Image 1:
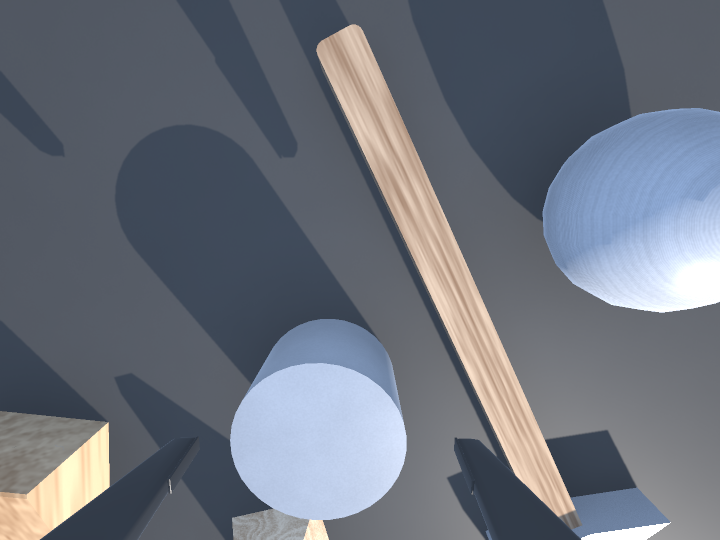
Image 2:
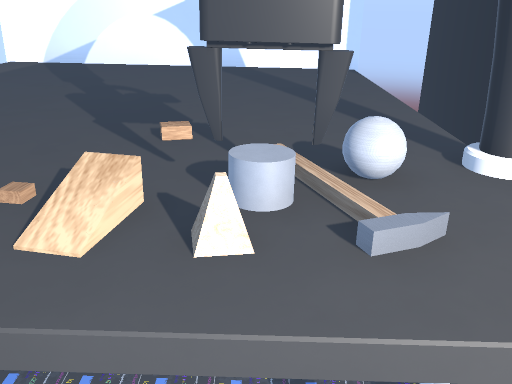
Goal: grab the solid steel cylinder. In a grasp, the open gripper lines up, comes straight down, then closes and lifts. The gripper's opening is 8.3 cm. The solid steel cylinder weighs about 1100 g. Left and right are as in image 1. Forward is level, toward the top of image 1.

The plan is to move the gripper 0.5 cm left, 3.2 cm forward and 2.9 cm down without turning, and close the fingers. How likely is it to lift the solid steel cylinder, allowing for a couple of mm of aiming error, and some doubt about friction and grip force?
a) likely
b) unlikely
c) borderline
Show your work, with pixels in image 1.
Open fingertips: (211, 318) and (426, 319)
Their height above the table: 2.5 cm
Way in: clear.
Between the pads: nothing. They close 0.6 cm to the side of it.
Answer: b

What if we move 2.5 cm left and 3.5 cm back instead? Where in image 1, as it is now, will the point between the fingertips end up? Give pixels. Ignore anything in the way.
(255, 534)

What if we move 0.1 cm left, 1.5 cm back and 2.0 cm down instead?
(329, 442)

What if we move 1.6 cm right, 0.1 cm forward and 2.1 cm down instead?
(374, 405)
